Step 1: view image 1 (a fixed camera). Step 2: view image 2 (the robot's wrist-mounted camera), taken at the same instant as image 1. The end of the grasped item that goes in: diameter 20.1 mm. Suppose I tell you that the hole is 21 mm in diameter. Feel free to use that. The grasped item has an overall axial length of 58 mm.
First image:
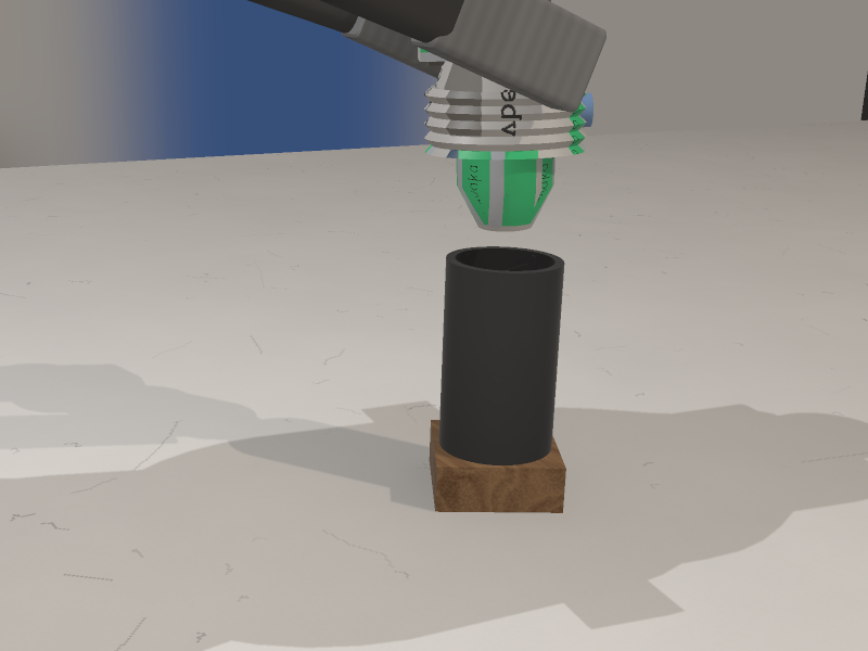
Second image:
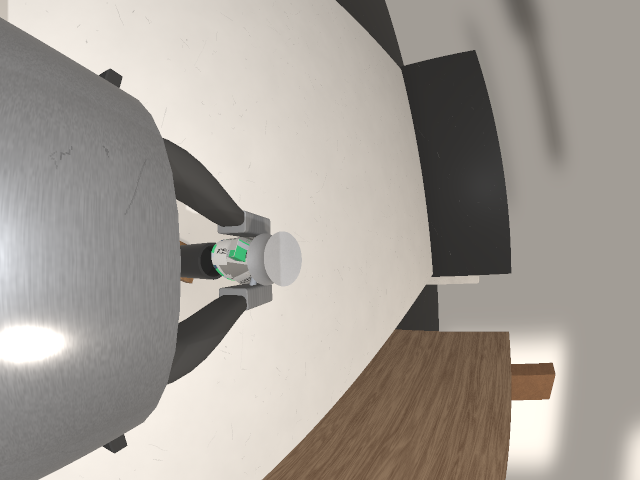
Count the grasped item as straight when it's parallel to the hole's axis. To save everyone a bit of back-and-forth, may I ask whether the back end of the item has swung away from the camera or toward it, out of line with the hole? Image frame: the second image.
Toward
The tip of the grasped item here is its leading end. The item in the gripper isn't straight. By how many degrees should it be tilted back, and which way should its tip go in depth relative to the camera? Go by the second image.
3°, tip toward the camera
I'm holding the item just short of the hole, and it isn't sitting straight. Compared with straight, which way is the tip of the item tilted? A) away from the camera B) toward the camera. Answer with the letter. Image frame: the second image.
A
